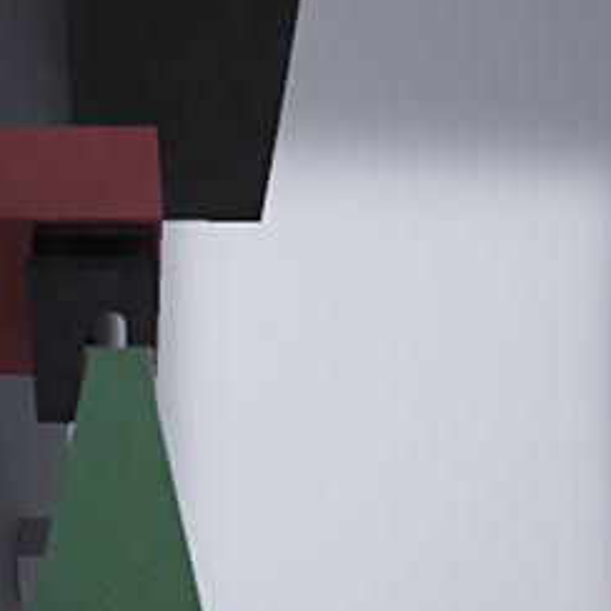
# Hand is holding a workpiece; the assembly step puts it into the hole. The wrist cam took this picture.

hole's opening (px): [96, 349]
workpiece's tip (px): [110, 325]
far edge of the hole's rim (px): [96, 361]
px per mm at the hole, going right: 4.4
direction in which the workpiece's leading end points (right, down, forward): [0.00, -0.43, 0.90]
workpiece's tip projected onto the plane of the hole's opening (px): [111, 264]
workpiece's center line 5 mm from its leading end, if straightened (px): [109, 341]
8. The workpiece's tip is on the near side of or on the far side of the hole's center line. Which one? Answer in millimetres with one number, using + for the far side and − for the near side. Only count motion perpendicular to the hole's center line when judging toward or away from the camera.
-23.4
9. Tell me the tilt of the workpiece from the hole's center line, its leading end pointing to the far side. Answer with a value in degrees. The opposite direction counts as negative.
10
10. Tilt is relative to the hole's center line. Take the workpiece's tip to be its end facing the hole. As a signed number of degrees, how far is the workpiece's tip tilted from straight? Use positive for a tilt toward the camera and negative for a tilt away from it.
-10°
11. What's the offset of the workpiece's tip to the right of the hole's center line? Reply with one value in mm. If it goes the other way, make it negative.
2.6
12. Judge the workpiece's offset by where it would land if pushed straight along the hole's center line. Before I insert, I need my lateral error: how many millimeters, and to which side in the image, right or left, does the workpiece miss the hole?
2.6 mm, right
